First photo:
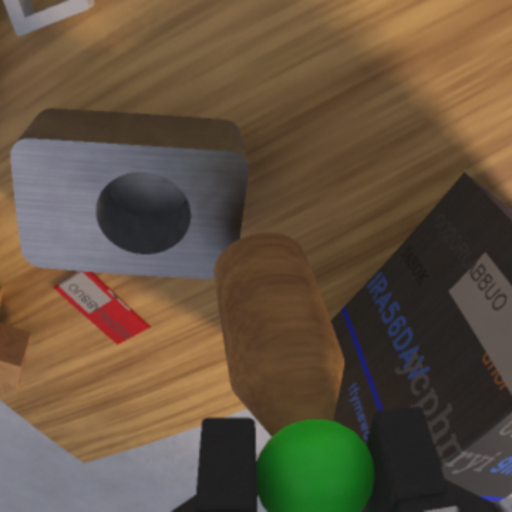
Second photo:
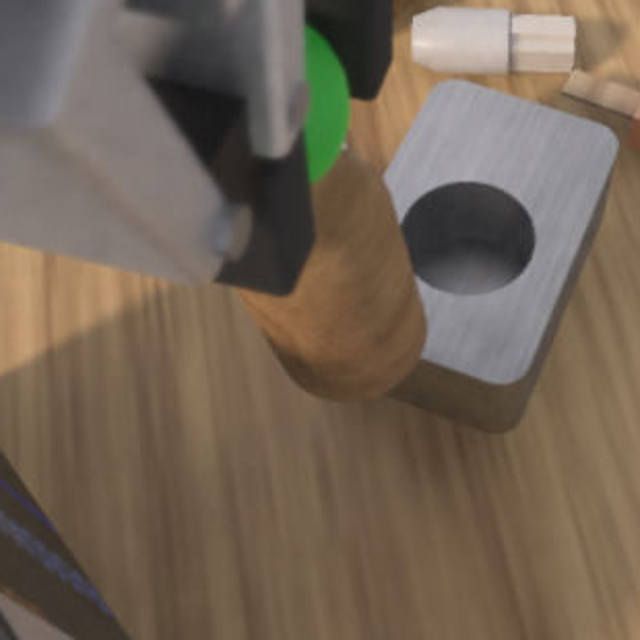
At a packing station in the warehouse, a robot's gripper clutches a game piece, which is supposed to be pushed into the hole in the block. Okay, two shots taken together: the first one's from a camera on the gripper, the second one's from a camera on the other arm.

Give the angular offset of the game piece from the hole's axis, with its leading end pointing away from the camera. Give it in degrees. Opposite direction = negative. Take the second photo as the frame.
1
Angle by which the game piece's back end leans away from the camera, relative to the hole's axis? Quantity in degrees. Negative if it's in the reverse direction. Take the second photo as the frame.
-1
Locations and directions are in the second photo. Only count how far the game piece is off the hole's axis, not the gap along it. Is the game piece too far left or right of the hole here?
left
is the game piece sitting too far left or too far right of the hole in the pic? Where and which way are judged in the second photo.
too far left
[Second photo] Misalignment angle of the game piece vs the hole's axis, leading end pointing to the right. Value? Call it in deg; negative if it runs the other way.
6
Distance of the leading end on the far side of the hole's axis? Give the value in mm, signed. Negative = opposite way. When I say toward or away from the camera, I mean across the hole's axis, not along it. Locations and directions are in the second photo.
-25
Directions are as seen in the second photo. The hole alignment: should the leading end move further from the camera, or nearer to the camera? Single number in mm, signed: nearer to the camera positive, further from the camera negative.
-25
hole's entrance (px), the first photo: (143, 215)
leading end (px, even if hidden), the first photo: (260, 268)
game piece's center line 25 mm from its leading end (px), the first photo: (279, 341)
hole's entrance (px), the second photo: (467, 236)
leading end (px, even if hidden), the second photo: (353, 333)
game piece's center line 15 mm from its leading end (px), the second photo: (333, 290)
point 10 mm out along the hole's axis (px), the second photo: (468, 206)
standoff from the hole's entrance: 11 mm
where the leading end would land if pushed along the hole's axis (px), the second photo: (358, 362)
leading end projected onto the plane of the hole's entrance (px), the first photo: (256, 245)
